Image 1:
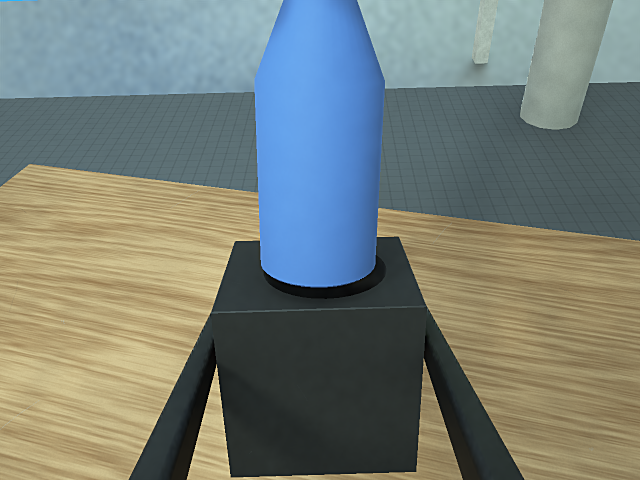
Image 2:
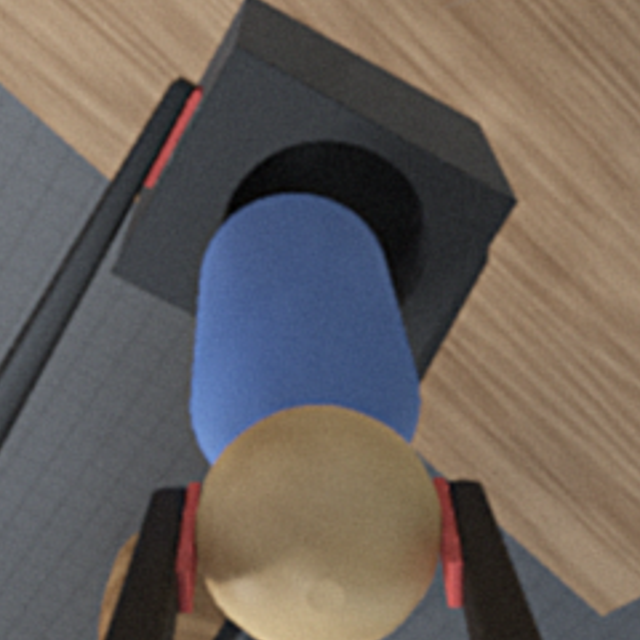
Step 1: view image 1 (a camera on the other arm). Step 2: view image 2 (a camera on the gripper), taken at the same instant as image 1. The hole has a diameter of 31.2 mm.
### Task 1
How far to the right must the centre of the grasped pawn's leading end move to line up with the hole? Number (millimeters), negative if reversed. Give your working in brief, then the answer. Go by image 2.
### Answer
Leading end at (293, 282), hole at (324, 242)
Gap along the axis ≈ 4.7 mm
Pushed straight in, it lands at (294, 271)
Its miss has a component of 31.0 px to the left
Scale that way ≈ 6.71 px/mm
Offset = 31.0 / 6.71 = 4.6 mm
=> +4.6
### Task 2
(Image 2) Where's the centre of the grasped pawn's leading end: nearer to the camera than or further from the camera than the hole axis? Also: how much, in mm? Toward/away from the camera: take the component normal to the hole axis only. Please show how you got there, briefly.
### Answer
Image 2: leading end at (293, 282), hole at (324, 242)
Image 1: leading end at (318, 262), hole at (324, 268)
Let g be the gap along the axis, d the offset away from image 2's camera, and s the offset to the right in image 2
s ≈ -4.6 mm
In image 2 it looks 5.7 mm out along the axis: 0.32 g + 0.95 d + 0.03 s = 5.7
In image 1 it looks 1.4 mm out along the axis: 0.9 g - 0.38 d + 0.23 s = 1.4
Solving: g = 4.7 mm, d = 4.6 mm
=> 4.6 mm further
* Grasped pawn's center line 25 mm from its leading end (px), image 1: (318, 159)
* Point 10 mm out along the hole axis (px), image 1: (324, 231)
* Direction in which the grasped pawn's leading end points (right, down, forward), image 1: [-0.01, 0.93, 0.38]
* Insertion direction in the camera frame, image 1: [0.02, 0.92, 0.39]
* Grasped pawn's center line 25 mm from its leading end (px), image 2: (300, 349)
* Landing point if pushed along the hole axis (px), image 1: (318, 279)
